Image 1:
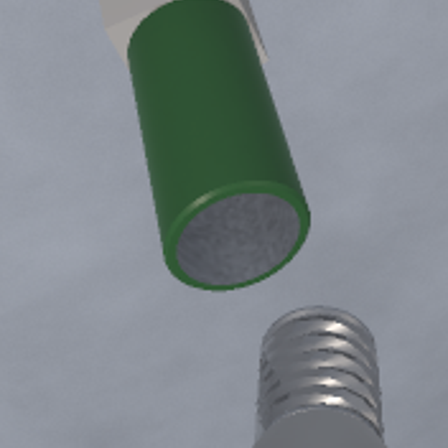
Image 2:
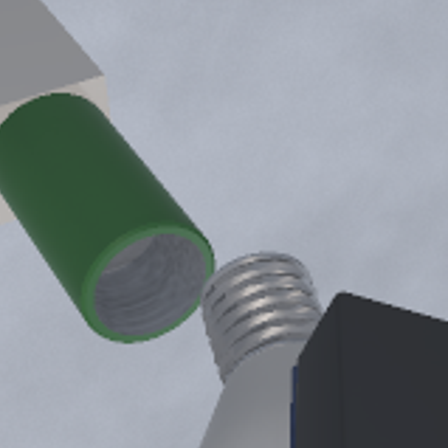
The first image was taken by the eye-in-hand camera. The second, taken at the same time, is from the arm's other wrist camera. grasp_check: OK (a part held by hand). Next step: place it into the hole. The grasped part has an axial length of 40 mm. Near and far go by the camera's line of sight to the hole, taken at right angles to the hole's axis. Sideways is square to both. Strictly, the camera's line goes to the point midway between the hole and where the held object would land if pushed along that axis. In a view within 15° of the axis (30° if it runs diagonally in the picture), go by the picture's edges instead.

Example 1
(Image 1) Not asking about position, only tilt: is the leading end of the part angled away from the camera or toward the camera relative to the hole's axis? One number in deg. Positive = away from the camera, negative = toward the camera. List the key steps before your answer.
If it were straight, the part would be seen about 57° from end-on
It's seen about 46° from end-on
Its rear end leans 57 - 46 = 11° toward the camera, so its leading end points away from the camera
Answer: +11
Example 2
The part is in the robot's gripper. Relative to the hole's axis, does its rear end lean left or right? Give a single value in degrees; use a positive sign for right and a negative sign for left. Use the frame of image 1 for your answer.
-13
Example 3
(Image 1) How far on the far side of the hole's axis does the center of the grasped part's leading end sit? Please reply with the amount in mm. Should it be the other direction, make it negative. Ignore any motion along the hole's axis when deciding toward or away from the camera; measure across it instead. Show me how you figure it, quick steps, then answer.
Image 1: leading end at x=318, y=350, hole at x=239, y=239
Image 2: leading end at x=253, y=287, hole at x=150, y=285
Let g be the gap along the axis, d the offset away from image 1's camera, and s the offset to the right in image 1
s ≈ 4.7 mm
In image 1 it looks 11.9 mm out along the axis: 0.79 g + 0.62 d - 0.01 s = 11.9
In image 2 it looks 8.4 mm across the axis (right is positive): 0.86 d + 0.52 s = 8.4
Solving: g = 9.7 mm, d = 6.9 mm
Answer: +6.9
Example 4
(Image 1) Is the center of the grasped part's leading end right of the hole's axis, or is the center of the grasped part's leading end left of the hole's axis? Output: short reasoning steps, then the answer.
Leading end at x=318, y=350, hole at x=239, y=239
Gap along the axis ≈ 9.7 mm
Pushed straight in, it lands at x=293, y=266
Its miss has a component of 45.7 px right
Scale that way ≈ 9.62 px/mm
Offset = 45.7 / 9.62 = 4.8 mm
Answer: right
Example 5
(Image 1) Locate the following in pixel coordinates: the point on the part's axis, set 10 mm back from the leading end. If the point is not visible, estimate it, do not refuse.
x=319, y=441
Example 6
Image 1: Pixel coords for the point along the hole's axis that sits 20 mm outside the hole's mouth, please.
x=287, y=429
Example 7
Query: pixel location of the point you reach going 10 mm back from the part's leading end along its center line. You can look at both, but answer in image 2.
x=278, y=364
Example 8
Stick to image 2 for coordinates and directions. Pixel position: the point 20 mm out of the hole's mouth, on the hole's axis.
x=235, y=399
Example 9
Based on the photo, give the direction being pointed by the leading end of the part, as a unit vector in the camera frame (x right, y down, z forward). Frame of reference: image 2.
[-0.26, -0.77, 0.58]
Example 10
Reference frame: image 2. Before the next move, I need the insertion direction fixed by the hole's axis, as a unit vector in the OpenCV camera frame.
[-0.49, -0.57, 0.66]
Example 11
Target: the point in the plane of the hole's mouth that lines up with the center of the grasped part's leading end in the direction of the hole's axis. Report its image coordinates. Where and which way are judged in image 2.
x=211, y=237
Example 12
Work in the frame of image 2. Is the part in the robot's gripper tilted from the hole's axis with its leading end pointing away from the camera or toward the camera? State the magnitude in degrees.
5° toward
